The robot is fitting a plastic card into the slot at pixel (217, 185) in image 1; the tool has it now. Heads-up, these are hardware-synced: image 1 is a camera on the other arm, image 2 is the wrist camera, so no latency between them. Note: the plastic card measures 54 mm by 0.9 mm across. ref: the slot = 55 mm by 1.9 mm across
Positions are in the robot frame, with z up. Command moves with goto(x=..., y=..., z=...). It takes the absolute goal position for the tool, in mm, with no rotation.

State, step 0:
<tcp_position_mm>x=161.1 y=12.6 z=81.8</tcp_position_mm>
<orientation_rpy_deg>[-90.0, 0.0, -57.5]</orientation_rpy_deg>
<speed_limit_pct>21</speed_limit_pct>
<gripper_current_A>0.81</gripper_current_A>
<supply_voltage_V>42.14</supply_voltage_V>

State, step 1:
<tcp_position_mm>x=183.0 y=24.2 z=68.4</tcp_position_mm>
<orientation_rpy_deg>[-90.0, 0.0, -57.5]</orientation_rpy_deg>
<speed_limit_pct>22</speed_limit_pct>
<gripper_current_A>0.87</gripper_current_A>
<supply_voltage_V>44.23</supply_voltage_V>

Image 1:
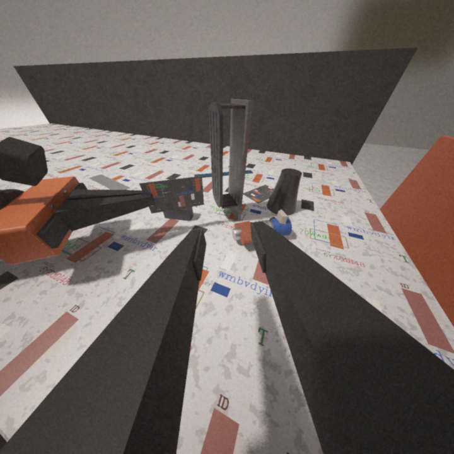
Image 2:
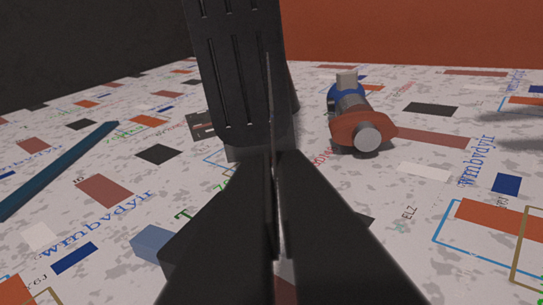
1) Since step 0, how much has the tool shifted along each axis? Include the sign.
x=21.9 y=11.6 z=-13.4
